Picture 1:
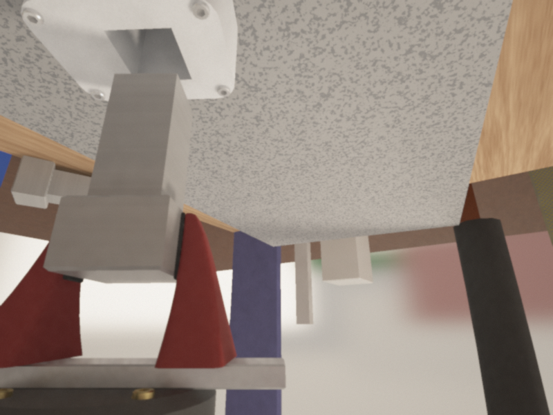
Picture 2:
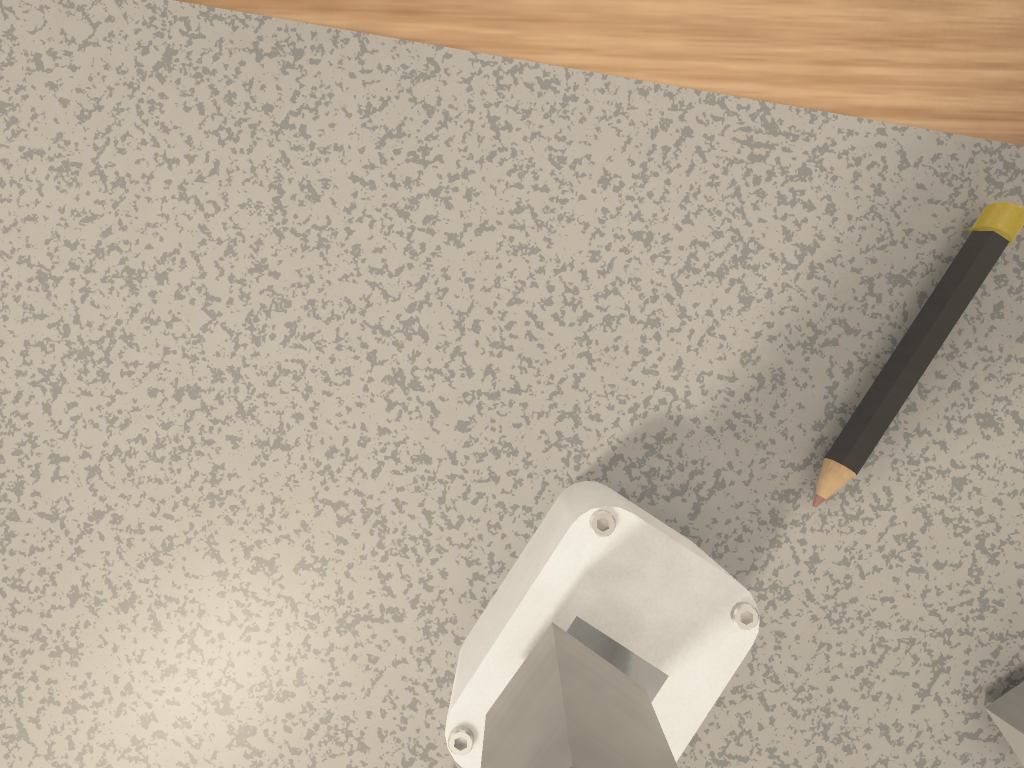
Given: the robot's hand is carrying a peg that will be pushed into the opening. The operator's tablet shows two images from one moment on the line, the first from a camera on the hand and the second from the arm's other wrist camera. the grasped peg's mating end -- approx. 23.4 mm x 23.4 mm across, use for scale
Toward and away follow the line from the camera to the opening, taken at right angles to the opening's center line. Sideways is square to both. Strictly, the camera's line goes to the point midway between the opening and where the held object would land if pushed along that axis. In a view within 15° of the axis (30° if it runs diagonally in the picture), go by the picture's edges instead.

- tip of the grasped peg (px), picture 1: [157, 95]
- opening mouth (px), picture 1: [151, 57]
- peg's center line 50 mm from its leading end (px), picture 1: [139, 209]
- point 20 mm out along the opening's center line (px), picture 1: [144, 97]
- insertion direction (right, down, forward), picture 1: [0.00, -0.93, 0.36]
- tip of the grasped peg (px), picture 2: [565, 701]
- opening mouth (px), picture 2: [592, 692]
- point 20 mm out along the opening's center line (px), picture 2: [608, 751]
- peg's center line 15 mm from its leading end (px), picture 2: [572, 750]
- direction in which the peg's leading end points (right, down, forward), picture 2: [0.01, 0.00, 1.00]
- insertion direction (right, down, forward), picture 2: [0.00, 0.00, 1.00]
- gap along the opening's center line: 11.4 mm
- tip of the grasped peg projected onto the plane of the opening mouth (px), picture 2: [560, 672]
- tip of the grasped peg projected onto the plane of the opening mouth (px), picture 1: [160, 73]

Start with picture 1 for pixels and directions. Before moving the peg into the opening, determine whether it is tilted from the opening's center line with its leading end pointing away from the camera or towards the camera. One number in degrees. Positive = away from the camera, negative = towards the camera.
0

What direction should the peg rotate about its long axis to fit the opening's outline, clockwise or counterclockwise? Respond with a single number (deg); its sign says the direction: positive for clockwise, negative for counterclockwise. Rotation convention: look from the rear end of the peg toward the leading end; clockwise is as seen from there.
-2

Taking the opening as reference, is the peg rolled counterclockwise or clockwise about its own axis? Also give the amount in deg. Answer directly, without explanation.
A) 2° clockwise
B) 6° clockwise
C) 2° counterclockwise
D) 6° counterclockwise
A

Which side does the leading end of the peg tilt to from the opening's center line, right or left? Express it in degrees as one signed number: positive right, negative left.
-1

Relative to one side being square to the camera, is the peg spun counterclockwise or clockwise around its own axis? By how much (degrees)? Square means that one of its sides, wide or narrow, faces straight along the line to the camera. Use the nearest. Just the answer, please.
counterclockwise, 25°

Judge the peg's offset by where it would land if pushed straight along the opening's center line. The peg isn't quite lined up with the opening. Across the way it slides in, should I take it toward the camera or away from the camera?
toward

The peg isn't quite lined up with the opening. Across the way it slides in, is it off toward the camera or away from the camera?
away
